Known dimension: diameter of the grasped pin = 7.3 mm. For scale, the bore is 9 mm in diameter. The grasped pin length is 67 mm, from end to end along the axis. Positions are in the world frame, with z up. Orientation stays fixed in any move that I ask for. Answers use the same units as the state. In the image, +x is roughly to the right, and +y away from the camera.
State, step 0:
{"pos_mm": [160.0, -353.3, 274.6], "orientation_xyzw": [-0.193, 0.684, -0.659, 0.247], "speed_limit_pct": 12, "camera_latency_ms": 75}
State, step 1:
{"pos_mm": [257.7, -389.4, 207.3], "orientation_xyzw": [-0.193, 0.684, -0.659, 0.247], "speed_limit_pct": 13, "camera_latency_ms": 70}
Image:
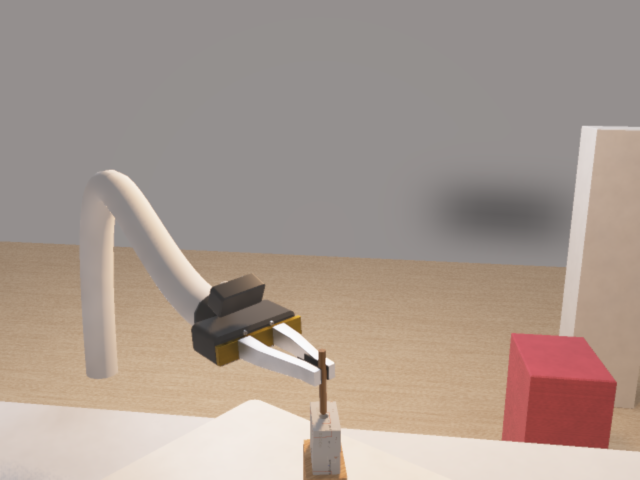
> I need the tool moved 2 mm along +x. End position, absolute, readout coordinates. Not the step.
[259.7, -389.4, 207.3]
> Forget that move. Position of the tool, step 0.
[160.0, -353.3, 274.6]
